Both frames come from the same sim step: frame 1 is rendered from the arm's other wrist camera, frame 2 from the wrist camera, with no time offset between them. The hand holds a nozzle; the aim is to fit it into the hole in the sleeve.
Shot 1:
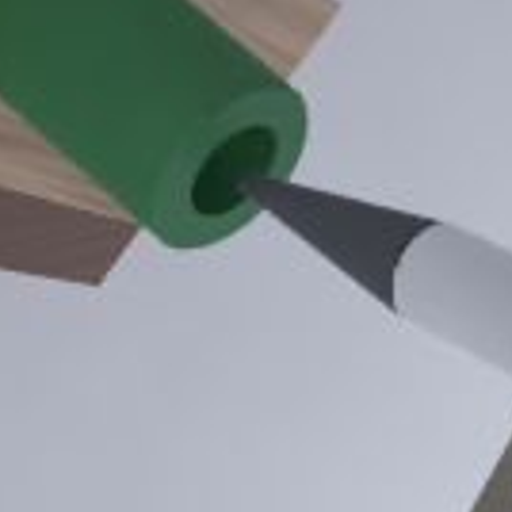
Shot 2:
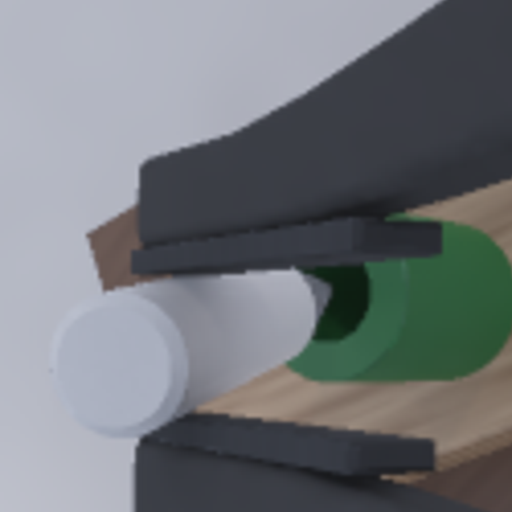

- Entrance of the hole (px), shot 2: (328, 293)
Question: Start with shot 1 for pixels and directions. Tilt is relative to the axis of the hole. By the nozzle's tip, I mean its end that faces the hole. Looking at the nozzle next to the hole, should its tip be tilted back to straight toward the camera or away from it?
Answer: Its tip should be tilted back toward the camera.
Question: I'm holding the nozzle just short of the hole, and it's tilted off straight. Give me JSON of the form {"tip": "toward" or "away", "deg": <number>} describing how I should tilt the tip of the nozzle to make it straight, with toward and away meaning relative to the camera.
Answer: {"tip": "toward", "deg": 18}
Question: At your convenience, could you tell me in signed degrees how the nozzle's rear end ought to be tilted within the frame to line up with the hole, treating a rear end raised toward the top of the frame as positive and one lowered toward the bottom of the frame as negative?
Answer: -11°
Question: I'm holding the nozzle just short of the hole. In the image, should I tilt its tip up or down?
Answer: Up
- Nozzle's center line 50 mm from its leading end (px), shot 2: (200, 335)
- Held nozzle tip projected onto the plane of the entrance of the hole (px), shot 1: (233, 171)
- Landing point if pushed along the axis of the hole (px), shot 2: (329, 291)
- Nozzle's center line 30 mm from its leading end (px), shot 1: (445, 281)
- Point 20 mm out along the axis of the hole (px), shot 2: (232, 286)
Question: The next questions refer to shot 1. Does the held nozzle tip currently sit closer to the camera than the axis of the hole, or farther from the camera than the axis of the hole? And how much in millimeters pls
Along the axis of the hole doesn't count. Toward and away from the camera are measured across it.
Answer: Closer, 0.3 mm
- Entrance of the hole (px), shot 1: (235, 171)
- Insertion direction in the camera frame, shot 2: [0.62, -0.03, 0.78]
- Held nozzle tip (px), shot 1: (243, 180)
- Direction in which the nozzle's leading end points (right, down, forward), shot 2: [0.31, -0.16, 0.94]
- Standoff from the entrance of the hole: 1.6 mm
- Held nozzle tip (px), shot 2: (322, 291)
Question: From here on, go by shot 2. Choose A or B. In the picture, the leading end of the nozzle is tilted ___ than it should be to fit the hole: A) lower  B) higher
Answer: B
